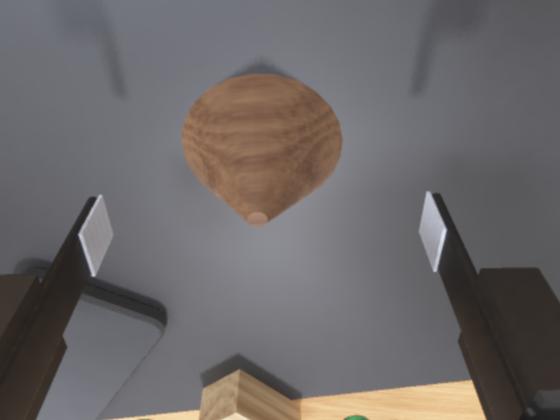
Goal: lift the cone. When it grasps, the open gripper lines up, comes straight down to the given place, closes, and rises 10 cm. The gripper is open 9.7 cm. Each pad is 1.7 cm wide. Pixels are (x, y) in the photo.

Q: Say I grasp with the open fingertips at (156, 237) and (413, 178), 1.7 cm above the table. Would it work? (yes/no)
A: no
